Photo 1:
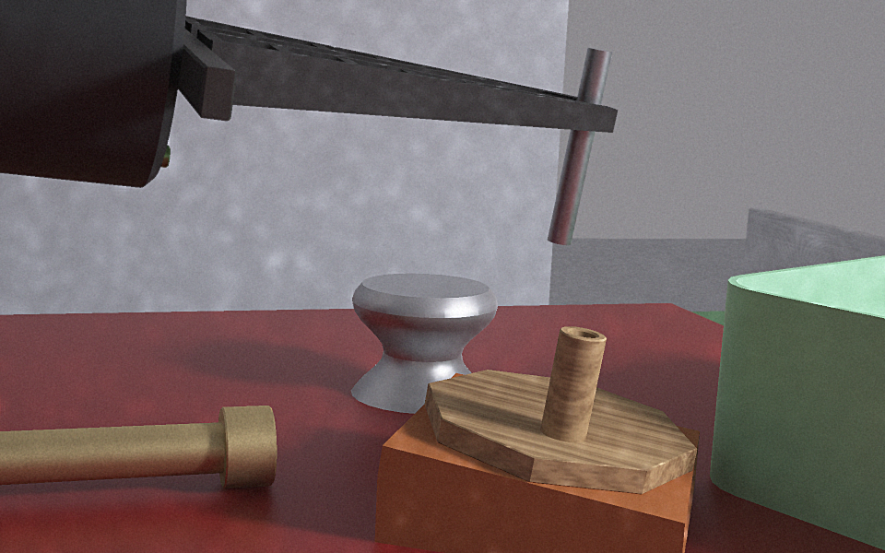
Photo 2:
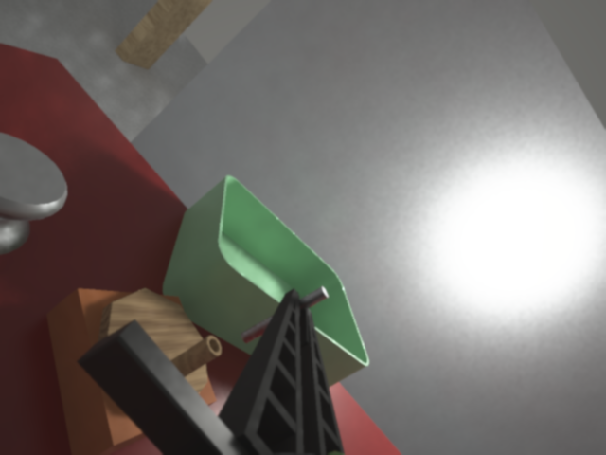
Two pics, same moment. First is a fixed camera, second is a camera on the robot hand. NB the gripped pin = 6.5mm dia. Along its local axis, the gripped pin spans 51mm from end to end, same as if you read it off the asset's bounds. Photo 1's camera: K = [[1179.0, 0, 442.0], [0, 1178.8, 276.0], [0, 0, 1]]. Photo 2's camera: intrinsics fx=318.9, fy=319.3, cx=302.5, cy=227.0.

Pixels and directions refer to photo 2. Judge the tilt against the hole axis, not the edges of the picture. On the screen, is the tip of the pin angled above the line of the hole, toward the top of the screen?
Yes
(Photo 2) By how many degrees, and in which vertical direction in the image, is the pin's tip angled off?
2° up
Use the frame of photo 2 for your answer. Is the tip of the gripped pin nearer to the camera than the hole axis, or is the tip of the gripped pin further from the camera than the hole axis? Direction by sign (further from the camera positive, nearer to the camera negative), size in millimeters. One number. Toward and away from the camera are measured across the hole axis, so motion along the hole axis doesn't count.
-11.8
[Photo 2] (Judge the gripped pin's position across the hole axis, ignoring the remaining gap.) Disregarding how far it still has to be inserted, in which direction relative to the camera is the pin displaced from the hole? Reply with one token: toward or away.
toward
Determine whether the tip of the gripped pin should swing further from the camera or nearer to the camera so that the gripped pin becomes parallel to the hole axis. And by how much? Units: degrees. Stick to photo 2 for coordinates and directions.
further, 1°
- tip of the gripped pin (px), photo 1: (559, 241)
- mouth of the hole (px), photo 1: (583, 333)
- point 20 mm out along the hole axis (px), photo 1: (597, 263)
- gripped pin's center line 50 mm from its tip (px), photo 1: (598, 55)
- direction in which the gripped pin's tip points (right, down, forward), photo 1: [-0.18, 0.95, 0.25]
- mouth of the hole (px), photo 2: (214, 345)
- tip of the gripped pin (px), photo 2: (244, 337)
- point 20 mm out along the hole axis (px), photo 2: (241, 328)
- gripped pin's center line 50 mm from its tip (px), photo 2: (322, 293)
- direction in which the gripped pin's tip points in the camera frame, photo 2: [-0.85, 0.52, 0.13]
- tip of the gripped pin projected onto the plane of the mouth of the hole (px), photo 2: (209, 360)
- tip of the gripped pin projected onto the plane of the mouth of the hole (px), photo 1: (542, 330)
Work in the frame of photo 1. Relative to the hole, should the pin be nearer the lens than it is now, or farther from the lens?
Farther
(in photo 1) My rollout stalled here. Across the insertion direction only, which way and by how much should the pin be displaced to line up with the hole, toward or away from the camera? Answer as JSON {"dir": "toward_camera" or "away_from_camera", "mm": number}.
{"dir": "away_from_camera", "mm": 6.8}
